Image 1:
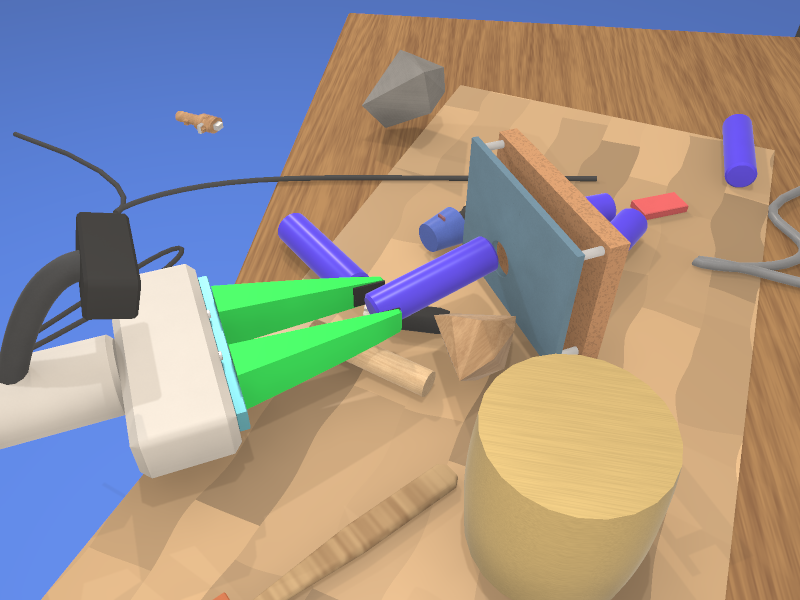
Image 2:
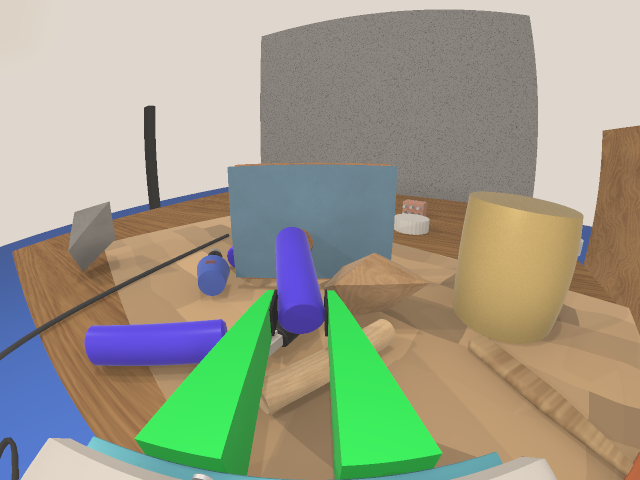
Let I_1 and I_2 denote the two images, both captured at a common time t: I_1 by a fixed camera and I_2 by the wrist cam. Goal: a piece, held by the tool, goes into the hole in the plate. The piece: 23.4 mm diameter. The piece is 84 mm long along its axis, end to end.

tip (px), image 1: (489, 252)
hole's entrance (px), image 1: (499, 259)
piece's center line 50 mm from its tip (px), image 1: (420, 287)
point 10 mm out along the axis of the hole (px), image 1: (484, 262)
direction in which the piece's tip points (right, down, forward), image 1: [0.86, -0.45, 0.24]
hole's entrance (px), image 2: (297, 243)
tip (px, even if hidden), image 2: (291, 240)
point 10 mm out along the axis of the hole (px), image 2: (296, 247)
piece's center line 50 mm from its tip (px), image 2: (296, 280)
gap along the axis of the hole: 5.3 mm
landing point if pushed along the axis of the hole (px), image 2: (292, 238)
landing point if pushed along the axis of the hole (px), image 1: (497, 250)

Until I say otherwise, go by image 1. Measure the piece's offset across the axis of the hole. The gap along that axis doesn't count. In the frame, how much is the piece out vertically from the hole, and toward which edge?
5.6 mm, toward the top edge

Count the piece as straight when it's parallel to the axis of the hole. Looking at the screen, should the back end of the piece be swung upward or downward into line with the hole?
upward

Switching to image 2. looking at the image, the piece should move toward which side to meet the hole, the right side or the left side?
the right side

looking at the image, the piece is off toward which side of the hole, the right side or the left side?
the left side
